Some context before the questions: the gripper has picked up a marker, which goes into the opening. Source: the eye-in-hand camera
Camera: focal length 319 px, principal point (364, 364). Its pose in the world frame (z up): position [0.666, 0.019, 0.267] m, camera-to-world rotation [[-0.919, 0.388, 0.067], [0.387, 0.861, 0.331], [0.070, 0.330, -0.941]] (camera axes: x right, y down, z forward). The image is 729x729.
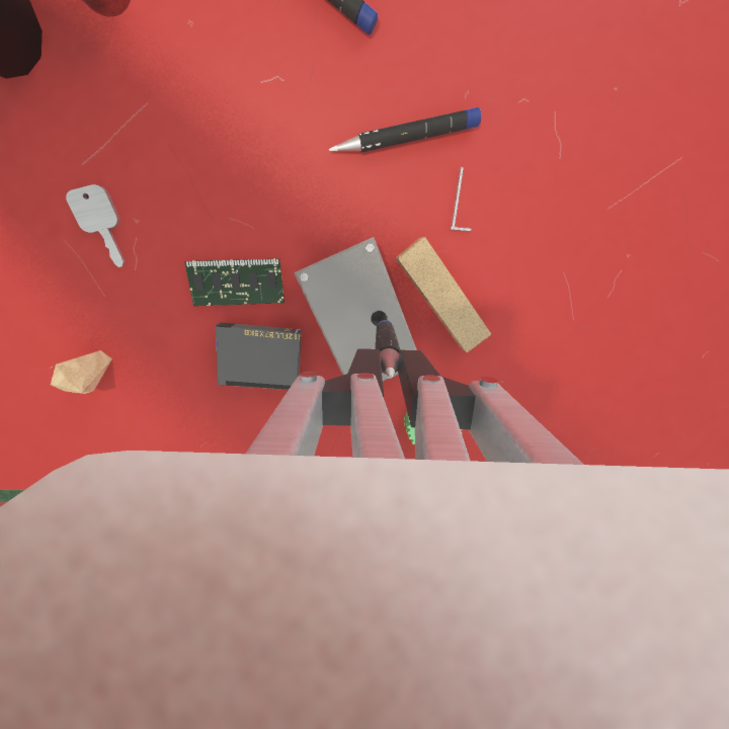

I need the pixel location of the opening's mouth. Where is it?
(378, 318)
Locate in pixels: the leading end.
(384, 328)
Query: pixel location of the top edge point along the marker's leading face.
(385, 321)
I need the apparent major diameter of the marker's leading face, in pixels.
14 px
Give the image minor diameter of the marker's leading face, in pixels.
14 px
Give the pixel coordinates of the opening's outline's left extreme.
(370, 318)
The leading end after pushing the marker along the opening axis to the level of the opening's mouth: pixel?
(379, 319)
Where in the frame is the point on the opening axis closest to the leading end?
(384, 328)
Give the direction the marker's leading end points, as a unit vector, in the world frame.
[-0.08, 0.12, -0.99]
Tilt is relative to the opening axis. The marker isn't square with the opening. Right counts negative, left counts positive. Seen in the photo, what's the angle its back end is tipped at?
7°
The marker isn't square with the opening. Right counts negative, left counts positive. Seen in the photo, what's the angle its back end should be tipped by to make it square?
-7°
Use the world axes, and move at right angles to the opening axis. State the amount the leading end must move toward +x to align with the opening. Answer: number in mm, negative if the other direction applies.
0.2
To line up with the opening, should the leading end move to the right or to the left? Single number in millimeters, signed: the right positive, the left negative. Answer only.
-0.3
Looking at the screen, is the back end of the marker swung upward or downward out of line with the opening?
upward
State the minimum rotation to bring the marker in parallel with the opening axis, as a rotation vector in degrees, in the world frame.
[-7, -4, 0]
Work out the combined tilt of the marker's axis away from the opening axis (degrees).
8°
